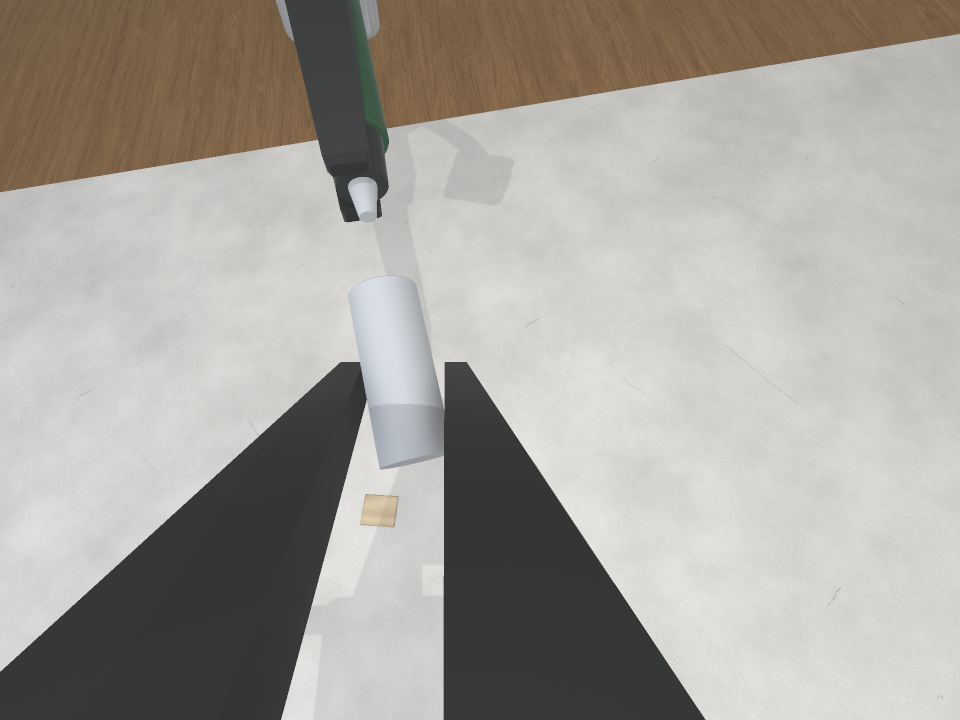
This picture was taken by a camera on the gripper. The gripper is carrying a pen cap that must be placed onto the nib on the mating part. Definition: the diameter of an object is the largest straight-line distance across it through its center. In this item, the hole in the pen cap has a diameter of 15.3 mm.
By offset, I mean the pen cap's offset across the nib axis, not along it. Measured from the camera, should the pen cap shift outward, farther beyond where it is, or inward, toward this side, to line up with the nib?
Inward
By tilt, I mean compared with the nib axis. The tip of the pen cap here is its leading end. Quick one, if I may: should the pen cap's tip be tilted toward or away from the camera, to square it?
Away
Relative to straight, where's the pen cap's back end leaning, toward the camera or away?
It's leaning away from the camera.
